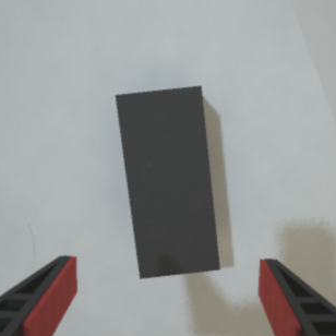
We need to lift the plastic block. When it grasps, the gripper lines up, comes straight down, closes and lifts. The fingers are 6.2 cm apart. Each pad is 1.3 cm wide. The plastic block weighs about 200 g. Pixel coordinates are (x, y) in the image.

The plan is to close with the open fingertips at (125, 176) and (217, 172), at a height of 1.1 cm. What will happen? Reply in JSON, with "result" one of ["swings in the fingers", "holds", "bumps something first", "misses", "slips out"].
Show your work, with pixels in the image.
Way in: clear.
The fingers overlap it by 3.2 cm from their tips.
Width at the pads: 4.8 cm
Once gripped, the pads press on it head-on.
Weight: about 200 g
Center of mass: (170, 177), 0.1 cm horizontally from the middle of where it's gripped
The pads can hold that.
Answer: {"result": "holds"}
